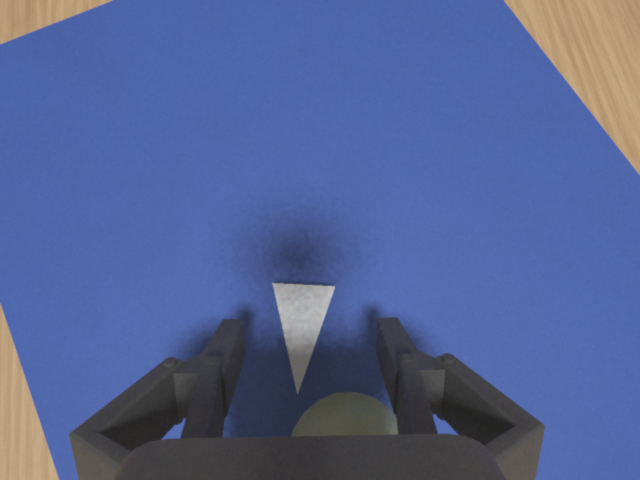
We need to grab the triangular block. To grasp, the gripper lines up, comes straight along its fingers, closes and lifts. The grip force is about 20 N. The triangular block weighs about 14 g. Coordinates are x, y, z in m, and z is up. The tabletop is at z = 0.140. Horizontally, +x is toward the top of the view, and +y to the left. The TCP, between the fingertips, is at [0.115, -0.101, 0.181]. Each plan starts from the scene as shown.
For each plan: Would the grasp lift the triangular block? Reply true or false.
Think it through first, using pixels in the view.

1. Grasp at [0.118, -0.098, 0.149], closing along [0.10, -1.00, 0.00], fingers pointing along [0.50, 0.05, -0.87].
Open fingertips: [248, 336] and [360, 325]
Their height above the table: 0.009 m
Way in: clear.
The fingers overlap it by 0.014 m from their tips.
Width at the pads: 0.024 m
Once gripped, the pads press on it about 15° from head-on.
Weight: about 14 g
Center of mass: [302, 320]
The pads can hold that.
Answer: true

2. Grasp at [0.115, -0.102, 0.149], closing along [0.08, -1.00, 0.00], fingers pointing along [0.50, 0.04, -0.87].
Open fingertips: [255, 341] and [367, 332]
Their height above the table: 0.009 m
Way in: clear.
The fingers overlap it by 0.014 m from their tips.
Width at the pads: 0.022 m
Once gripped, the pads press on it about 15° from head-on.
Weight: about 14 g
Center of mass: [302, 320]
The pads can hold that.
Answer: true

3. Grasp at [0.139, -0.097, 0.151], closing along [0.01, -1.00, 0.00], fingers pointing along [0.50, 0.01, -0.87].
Open fingertips: [247, 292] and [358, 291]
Their height above the table: 0.011 m
Way in: clear.
The fingers overlap it by 0.012 m from their tips.
Width at the pads: 0.033 m
Once gripped, the pads press on it head-on.
Weight: about 14 g
Center of mass: [302, 320]
The pads can hold that.
Answer: true
